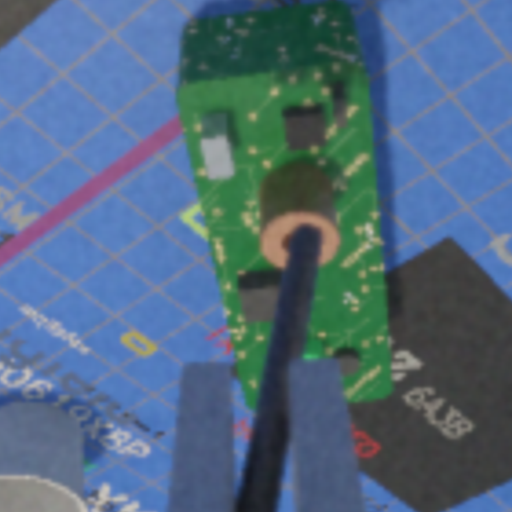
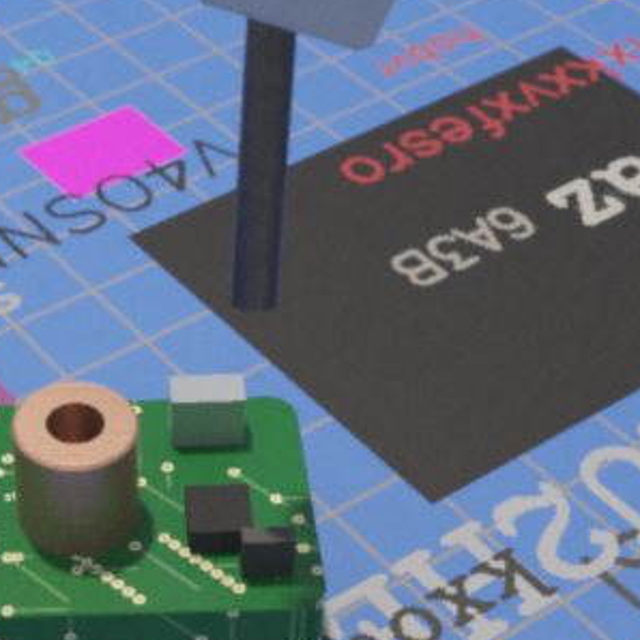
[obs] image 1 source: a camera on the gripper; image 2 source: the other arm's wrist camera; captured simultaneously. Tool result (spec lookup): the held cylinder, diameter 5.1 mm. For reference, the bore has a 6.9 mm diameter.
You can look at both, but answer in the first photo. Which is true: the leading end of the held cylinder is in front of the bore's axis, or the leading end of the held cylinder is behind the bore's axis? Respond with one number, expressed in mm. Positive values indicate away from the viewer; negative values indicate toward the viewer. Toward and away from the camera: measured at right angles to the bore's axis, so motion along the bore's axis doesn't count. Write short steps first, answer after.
The first photo: leading end at (307, 235), bore at (300, 243)
The second photo: leading end at (253, 300), bore at (75, 423)
Let g be the gap along the axis, d the offset away from the first photo's camera, and s the offset to the right in the first photo
s ≈ 1.3 mm
In the first photo it looks -1.1 mm out along the axis: 0.68 g + 0.74 d = -1.1
In the second photo it looks 19.4 mm across the axis (right is positive): -1.0 d - 0.03 s = 19.4
Solving: g = 19.5 mm, d = -19.4 mm
=> -19.4
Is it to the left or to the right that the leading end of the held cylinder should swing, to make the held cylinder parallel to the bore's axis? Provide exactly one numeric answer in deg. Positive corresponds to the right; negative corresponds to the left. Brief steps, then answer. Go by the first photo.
Leading end at (307, 235)
30 mm back along its center line: (279, 388)
If it were straight, that would be at (323, 391)
The difference has a component of 44.4 px to the left
At about 7.74 px/mm, that's 44.4 / 7.74 = 5.7 mm
Its back end leans asin(5.7 / 30) = 11° that way, so its leading end points to the right
=> -11
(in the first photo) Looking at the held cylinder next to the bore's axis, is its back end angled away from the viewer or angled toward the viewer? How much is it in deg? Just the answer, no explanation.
1° toward
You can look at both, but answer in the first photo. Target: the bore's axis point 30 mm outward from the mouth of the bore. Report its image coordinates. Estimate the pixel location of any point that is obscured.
(312, 371)
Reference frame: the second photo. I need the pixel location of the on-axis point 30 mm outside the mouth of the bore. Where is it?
(69, 217)
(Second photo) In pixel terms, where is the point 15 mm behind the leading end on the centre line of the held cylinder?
(261, 173)
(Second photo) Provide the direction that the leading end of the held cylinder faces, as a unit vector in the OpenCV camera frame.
[0.00, 0.86, 0.51]
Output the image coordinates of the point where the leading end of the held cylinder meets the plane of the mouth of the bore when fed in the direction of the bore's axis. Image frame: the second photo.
(245, 430)
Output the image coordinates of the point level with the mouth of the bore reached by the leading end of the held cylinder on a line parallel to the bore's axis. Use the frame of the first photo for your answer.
(299, 159)
